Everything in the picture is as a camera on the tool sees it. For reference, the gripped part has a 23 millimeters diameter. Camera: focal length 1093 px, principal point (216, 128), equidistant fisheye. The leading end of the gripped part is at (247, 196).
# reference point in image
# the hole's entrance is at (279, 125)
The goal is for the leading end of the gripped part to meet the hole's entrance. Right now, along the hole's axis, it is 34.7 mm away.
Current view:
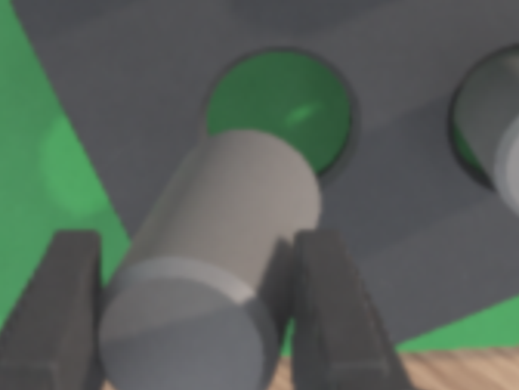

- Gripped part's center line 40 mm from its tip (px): (194, 318)
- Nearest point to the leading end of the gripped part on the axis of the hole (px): (292, 196)
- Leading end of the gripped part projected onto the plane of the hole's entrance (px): (242, 124)
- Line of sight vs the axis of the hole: 19 degrees

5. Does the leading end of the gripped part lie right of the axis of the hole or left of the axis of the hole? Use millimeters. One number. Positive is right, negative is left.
-7

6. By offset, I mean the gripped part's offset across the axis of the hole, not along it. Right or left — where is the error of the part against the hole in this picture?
Left
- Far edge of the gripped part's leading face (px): (254, 253)

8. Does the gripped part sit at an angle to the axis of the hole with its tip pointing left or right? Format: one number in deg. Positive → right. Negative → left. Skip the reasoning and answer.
11

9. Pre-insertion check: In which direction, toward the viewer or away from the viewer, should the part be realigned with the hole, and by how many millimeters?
Away from the viewer, 1 mm
